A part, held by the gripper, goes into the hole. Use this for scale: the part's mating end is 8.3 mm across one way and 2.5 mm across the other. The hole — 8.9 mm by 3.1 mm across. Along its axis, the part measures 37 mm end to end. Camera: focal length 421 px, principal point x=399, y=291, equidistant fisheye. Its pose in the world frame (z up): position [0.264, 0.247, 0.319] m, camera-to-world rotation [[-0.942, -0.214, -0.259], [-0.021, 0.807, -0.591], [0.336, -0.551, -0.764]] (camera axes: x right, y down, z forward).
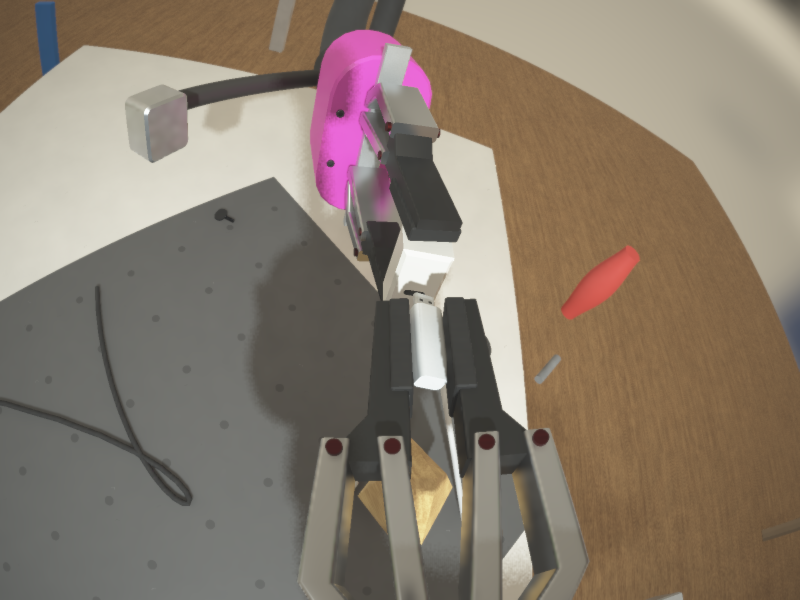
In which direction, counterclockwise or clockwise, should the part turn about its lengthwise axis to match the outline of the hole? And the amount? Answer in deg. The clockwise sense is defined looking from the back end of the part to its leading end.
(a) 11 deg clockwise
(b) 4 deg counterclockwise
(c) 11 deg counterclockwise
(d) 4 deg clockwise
c
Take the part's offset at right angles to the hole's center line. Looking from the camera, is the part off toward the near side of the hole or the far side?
Near side
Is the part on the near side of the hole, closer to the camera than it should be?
Yes
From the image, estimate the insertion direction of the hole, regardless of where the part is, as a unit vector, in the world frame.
[0.01, -0.99, -0.12]
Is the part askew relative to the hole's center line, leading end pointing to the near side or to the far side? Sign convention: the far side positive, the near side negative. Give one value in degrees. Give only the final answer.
0
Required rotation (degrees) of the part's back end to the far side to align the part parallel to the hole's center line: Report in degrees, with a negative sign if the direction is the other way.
0
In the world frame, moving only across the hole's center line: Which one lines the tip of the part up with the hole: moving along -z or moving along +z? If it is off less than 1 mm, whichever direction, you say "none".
-z
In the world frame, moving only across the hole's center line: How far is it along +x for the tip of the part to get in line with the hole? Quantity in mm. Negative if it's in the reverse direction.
-1
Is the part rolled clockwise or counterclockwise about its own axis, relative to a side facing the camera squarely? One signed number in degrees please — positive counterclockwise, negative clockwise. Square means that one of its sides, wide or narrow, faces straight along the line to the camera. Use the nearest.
-31
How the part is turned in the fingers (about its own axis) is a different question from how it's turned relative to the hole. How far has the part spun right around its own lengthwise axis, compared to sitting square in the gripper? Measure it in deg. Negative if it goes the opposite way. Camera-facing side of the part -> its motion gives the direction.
25
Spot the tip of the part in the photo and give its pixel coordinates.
x=423, y=296
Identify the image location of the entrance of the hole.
x=414, y=293
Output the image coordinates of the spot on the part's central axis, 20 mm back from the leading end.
x=427, y=340
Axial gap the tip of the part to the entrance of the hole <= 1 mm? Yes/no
no
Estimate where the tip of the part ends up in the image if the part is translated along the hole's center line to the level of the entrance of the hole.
x=421, y=274
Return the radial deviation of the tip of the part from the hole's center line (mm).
11 mm
